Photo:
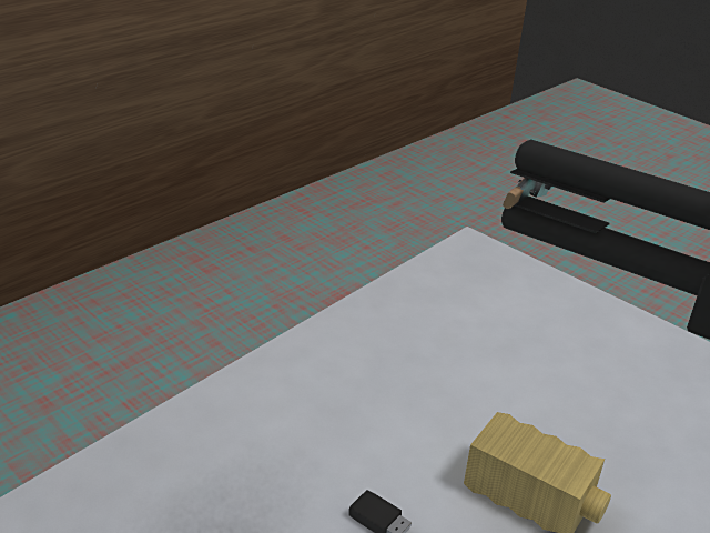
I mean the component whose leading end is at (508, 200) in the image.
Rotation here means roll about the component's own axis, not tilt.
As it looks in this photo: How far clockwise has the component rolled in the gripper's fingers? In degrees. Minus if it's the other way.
11
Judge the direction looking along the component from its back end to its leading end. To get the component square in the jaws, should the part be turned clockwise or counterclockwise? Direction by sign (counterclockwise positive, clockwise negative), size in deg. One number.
-11
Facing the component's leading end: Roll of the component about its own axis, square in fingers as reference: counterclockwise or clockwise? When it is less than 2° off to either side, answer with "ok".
Clockwise
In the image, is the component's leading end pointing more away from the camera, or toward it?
Toward
